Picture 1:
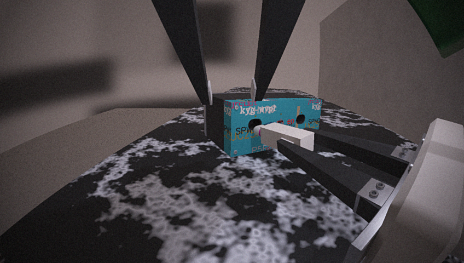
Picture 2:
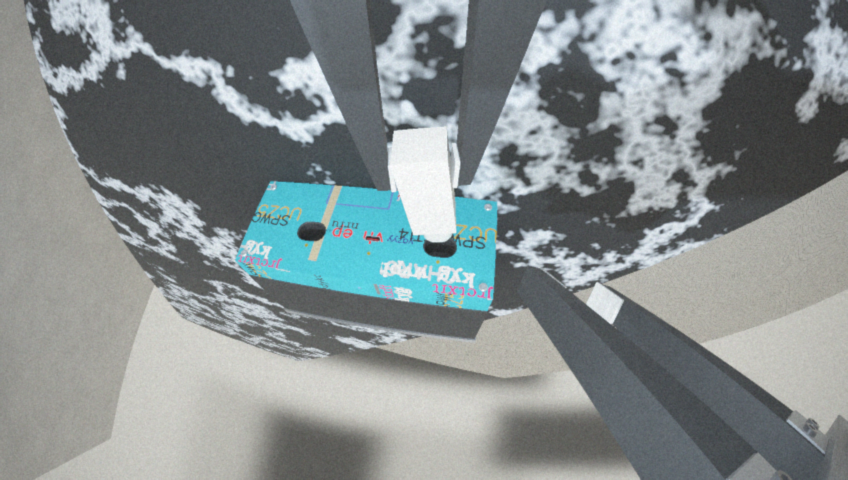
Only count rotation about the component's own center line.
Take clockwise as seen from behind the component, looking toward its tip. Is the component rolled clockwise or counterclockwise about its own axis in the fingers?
Clockwise

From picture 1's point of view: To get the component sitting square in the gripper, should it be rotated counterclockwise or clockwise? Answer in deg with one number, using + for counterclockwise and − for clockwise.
6

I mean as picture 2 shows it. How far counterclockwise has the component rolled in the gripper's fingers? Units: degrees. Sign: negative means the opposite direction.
-6

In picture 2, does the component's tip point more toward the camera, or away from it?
Away

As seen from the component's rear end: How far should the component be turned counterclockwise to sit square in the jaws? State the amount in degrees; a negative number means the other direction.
6
